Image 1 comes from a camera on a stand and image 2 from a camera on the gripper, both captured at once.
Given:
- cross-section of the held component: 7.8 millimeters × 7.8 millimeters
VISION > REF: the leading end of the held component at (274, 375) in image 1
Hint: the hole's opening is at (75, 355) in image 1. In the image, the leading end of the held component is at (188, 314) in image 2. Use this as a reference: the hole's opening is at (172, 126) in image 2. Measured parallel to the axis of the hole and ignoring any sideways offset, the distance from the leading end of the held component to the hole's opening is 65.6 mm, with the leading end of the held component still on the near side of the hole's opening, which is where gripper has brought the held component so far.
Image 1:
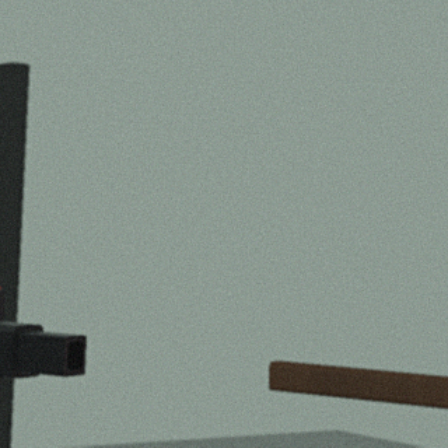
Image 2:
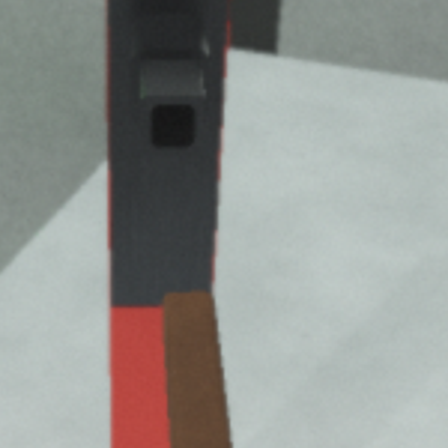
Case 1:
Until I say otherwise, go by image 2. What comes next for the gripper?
It's lined up and straight, so slide it straight in.

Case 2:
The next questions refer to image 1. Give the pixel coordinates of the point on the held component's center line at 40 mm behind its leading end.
(415, 389)

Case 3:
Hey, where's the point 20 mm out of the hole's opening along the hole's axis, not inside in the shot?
(132, 361)

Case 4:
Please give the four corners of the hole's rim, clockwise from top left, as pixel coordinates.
(68, 341), (83, 340), (82, 369), (66, 371)

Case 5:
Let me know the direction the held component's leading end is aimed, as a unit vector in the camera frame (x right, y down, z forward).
[-0.85, 0.04, 0.52]

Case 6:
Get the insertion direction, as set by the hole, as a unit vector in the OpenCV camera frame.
[-0.85, 0.04, 0.53]

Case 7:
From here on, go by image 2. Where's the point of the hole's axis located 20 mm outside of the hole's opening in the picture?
(176, 175)

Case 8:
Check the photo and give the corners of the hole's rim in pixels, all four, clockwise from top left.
(150, 104), (196, 104), (194, 147), (150, 148)

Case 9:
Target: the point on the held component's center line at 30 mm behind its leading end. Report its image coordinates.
(199, 437)

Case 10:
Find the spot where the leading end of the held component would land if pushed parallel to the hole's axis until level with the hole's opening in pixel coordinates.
(173, 126)

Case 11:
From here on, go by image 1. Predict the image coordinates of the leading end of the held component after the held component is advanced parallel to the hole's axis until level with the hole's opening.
(75, 355)
